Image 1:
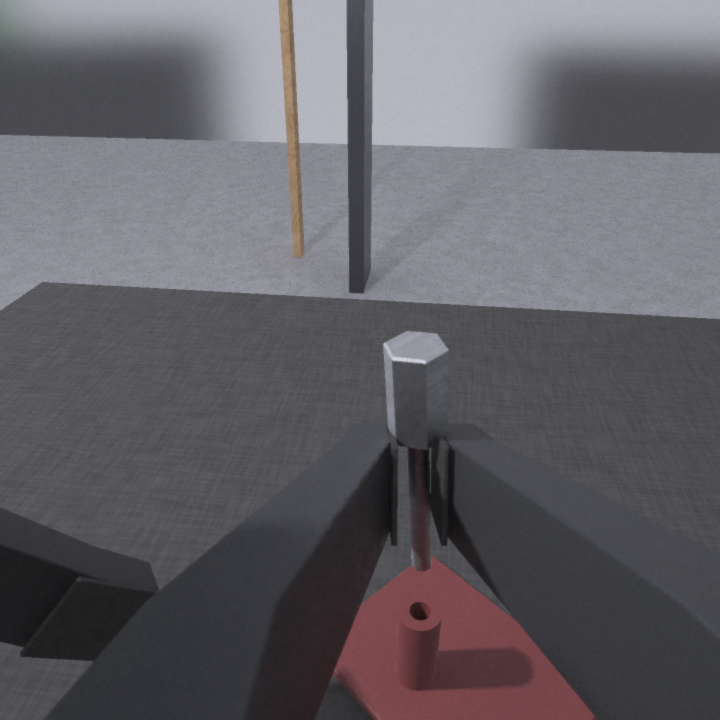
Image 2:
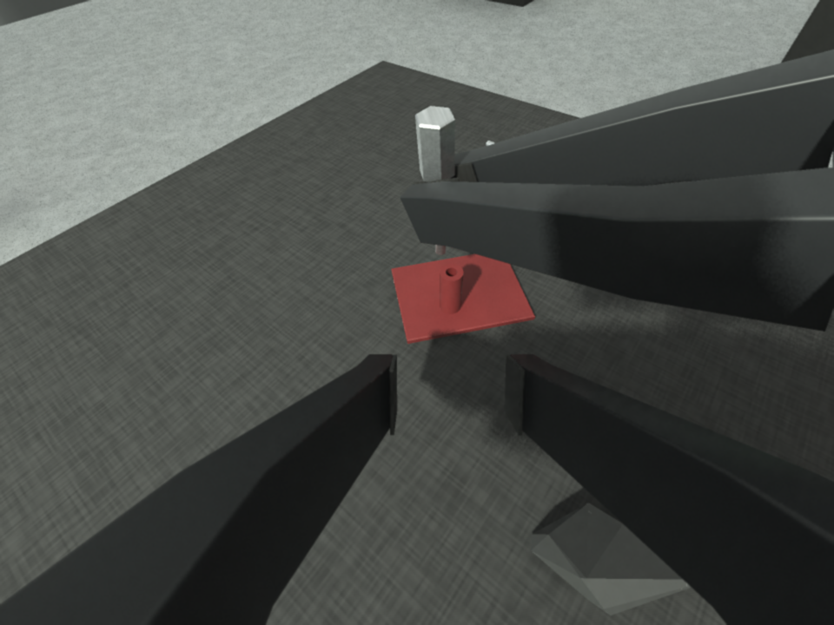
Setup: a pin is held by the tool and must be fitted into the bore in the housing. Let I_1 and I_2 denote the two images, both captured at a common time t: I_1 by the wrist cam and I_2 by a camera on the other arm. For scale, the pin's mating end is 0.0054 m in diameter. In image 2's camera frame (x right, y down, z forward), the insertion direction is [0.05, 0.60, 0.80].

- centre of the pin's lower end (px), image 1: (421, 564)
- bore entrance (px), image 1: (419, 611)
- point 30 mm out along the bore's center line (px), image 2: (452, 226)
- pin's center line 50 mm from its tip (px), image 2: (436, 165)
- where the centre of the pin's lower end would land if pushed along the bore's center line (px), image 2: (440, 267)
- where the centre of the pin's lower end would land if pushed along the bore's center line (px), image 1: (419, 591)
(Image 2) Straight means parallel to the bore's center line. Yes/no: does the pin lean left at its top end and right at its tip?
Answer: yes
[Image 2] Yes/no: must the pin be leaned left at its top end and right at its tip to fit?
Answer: no
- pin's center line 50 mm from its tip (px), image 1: (417, 419)
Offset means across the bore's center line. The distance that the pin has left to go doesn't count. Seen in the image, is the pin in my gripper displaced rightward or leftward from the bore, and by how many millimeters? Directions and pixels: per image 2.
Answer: Leftward, 5.5 mm
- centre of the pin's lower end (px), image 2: (440, 251)
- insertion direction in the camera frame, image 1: [0.00, 0.86, 0.51]
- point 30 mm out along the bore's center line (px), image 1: (426, 534)
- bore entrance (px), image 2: (451, 272)
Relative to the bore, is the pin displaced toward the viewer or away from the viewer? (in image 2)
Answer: Away from the viewer
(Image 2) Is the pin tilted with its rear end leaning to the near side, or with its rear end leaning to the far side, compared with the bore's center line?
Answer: near side
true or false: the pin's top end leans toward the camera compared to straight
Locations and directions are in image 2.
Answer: true
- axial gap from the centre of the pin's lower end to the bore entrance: 11.1 mm
